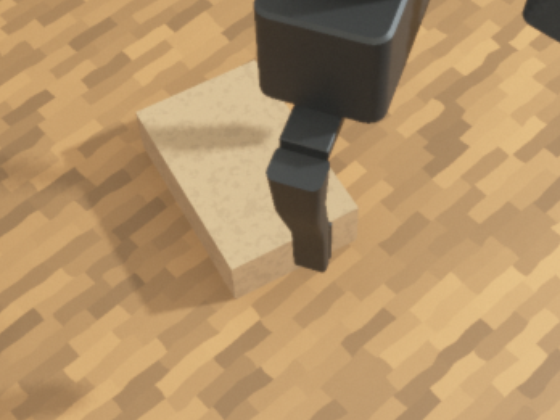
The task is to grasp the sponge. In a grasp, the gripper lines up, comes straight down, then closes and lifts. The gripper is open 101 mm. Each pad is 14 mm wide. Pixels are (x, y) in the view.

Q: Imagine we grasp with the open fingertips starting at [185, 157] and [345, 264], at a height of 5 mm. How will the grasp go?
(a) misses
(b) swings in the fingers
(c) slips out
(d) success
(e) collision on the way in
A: e
